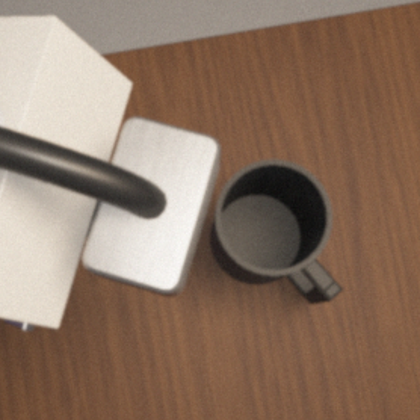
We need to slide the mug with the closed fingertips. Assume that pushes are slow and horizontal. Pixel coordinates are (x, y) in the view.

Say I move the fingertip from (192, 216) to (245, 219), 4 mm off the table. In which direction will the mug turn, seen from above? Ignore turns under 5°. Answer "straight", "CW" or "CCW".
CW

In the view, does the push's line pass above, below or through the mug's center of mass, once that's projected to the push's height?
Above it

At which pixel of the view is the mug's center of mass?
(268, 236)

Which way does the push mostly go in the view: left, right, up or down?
right
